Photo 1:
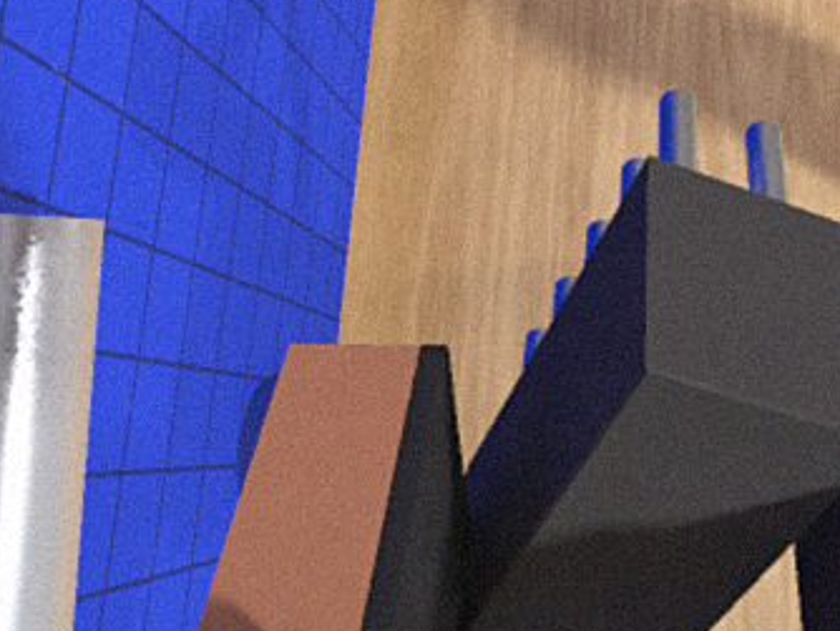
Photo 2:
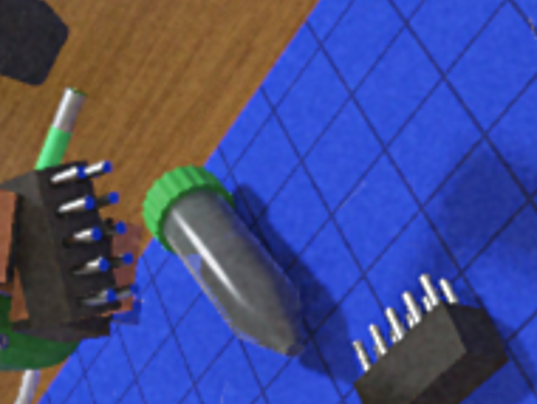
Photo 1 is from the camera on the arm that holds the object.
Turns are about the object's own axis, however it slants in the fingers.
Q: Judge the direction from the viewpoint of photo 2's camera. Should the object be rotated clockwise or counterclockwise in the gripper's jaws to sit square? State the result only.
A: clockwise
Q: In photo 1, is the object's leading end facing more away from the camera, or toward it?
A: away
